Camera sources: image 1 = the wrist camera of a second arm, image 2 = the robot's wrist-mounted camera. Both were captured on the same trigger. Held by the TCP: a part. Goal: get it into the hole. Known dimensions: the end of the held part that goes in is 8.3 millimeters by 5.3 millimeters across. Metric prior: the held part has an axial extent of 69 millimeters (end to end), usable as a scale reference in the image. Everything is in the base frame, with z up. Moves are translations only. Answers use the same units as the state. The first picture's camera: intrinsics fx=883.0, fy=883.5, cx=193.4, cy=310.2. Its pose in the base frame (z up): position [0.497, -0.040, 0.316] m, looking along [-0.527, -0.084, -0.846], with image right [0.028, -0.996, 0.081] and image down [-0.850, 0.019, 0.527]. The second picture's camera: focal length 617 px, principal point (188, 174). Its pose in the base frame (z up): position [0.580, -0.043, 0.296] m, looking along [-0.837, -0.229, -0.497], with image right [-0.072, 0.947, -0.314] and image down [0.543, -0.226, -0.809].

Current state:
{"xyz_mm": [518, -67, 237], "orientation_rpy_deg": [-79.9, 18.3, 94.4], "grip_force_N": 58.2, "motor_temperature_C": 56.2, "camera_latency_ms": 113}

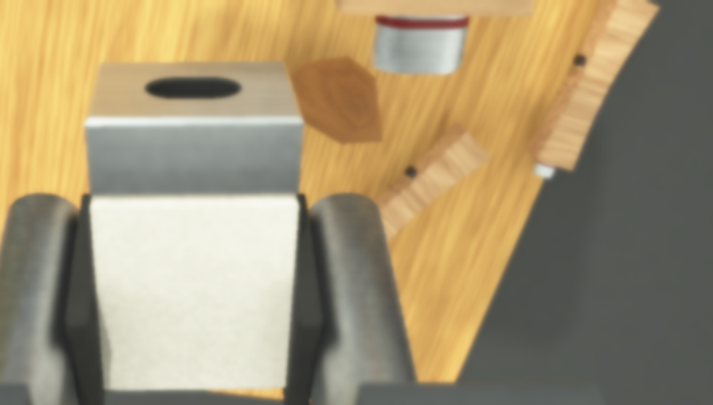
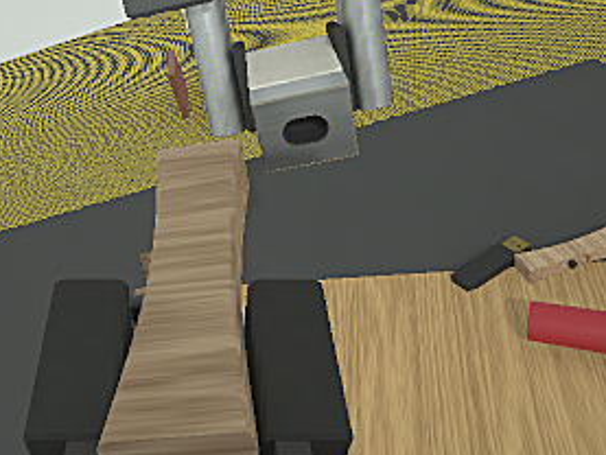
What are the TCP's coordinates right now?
[518, -67, 237]
